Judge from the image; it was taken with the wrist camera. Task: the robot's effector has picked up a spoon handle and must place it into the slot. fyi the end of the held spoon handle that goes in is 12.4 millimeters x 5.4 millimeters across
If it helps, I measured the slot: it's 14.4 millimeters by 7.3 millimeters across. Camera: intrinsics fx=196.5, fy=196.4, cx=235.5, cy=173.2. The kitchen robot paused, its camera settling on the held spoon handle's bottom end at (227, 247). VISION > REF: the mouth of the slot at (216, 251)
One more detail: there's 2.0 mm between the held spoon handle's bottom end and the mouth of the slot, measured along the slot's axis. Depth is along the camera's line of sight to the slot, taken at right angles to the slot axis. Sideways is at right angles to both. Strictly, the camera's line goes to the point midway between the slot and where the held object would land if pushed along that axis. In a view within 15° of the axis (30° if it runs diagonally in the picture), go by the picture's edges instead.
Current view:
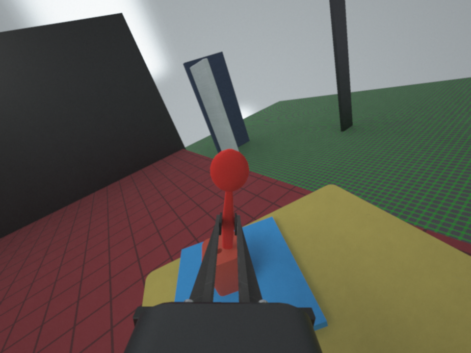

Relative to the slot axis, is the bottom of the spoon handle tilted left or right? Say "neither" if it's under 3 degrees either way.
left
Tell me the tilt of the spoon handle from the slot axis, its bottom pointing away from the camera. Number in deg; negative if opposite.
25
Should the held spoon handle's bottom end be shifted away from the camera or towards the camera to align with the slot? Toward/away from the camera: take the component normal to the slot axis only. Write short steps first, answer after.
Bottom at (227, 247), slot at (216, 251)
Gap along the axis ≈ 2.0 mm
Pushed straight in, it lands at (228, 249)
Its miss has a component of 3.6 px towards the camera
Scale that way ≈ 0.62 px/mm
Offset = 3.6 / 0.62 = 5.8 mm
Final answer: away
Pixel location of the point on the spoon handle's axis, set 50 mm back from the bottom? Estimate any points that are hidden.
(228, 225)
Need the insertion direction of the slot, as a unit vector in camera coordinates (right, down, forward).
[0.31, 0.85, 0.43]
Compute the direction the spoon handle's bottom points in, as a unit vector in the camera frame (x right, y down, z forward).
[-0.04, 0.71, 0.70]
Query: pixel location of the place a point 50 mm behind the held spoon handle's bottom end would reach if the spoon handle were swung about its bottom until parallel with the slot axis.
(211, 215)
